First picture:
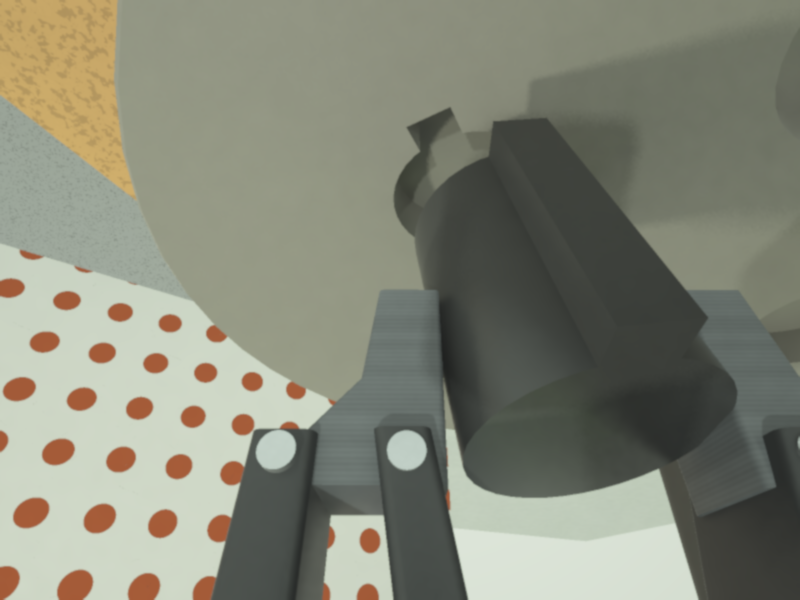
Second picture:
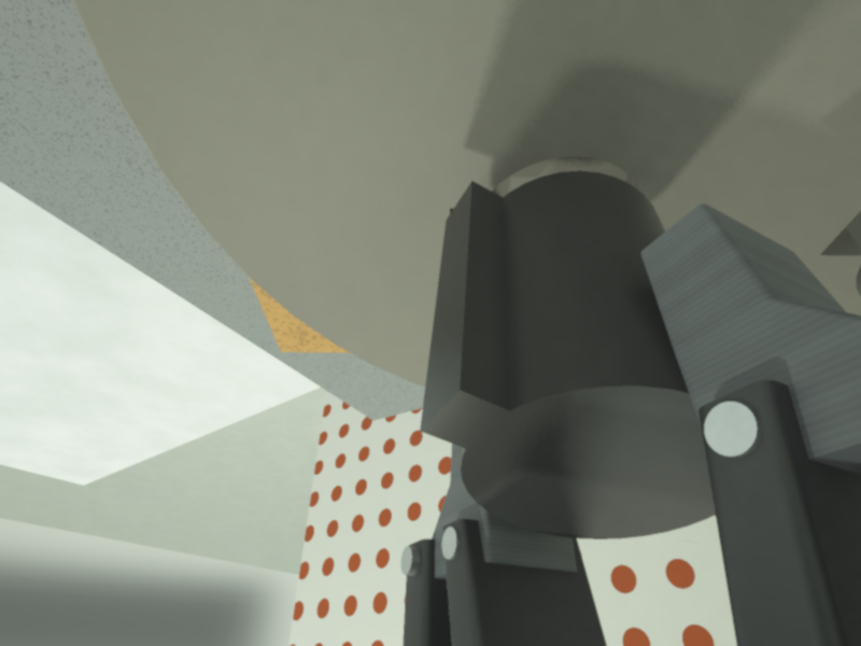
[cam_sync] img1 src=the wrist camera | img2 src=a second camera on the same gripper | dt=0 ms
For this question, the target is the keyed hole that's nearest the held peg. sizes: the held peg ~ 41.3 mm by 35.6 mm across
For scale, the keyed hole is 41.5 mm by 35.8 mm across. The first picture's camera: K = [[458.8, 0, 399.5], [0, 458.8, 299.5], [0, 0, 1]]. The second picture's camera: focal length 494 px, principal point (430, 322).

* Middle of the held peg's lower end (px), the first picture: (500, 232)
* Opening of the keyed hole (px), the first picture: (470, 199)
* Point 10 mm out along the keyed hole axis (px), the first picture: (474, 230)
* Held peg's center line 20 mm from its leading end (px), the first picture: (531, 301)
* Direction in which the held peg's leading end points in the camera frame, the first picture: [-0.11, -0.70, 0.71]
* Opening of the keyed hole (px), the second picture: (556, 226)
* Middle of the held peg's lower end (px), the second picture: (563, 257)
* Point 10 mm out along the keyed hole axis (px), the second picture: (563, 259)
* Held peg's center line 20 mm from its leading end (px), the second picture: (576, 329)
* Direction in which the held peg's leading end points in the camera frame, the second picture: [0.09, -0.69, 0.72]
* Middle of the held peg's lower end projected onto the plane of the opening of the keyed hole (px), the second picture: (552, 205)
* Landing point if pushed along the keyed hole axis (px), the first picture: (492, 184)
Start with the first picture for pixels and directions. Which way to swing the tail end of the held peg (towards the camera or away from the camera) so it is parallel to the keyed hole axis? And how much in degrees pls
7° away
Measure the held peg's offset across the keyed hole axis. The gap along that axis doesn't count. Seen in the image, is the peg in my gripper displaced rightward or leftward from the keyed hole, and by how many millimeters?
Rightward, 5 mm
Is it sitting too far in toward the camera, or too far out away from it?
Too far in toward the camera
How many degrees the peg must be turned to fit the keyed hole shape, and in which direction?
27° counterclockwise
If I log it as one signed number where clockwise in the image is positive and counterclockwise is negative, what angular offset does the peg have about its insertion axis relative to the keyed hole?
27°
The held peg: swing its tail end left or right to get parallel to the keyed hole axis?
Left
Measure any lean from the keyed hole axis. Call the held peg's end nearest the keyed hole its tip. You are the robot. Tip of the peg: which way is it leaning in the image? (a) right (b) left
b
